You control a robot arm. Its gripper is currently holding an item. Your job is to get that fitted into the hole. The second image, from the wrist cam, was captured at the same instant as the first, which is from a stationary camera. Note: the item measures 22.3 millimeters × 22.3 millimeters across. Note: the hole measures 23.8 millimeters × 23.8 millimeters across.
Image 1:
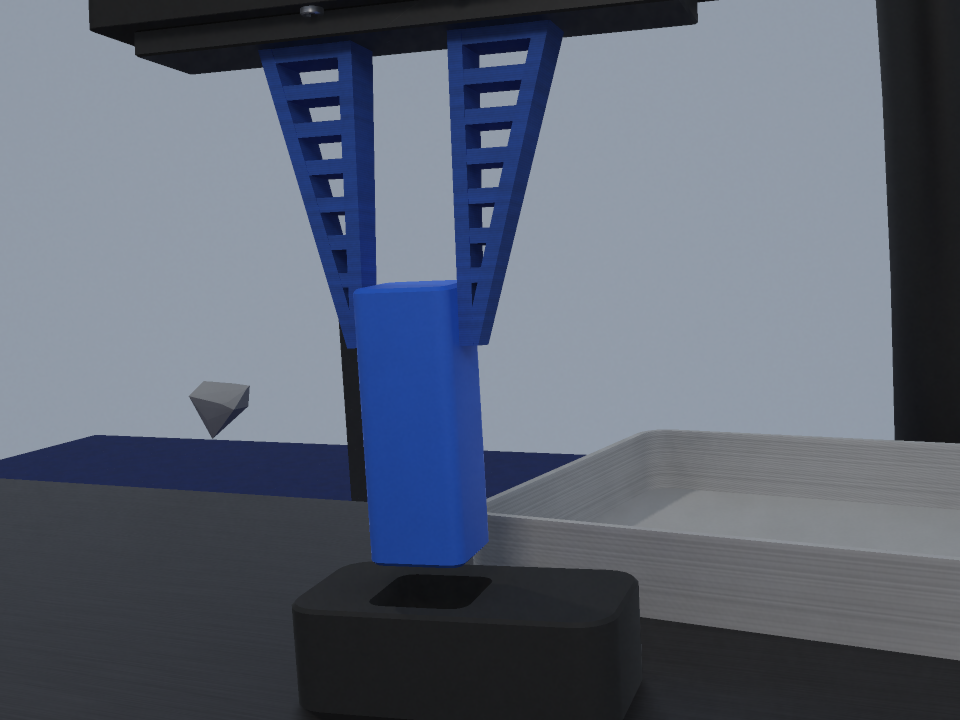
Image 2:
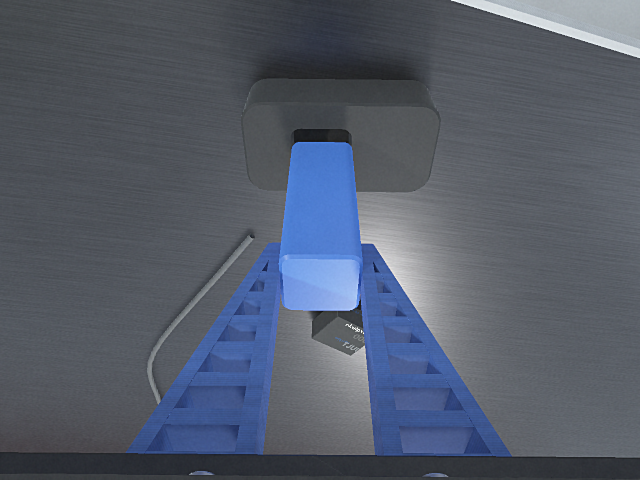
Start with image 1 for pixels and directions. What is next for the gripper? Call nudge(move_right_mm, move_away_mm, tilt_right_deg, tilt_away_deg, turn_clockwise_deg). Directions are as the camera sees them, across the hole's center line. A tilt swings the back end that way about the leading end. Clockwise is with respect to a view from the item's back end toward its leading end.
nudge(-0.5, -0.2, 0, 0, 0)
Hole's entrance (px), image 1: (431, 590)
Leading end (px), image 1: (431, 553)
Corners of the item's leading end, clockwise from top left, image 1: (372, 565), (405, 540), (488, 542), (459, 568)
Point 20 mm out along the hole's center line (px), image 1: (426, 505)
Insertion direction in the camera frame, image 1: [0.06, 0.99, 0.12]
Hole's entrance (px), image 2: (321, 156)
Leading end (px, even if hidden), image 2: (321, 167)
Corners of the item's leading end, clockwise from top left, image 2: (293, 142), (350, 143), (347, 190), (295, 189)
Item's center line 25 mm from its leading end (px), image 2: (321, 206)
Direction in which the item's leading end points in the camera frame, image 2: [0.00, -0.67, 0.74]
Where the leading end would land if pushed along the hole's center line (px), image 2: (321, 156)
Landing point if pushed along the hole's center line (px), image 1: (433, 590)
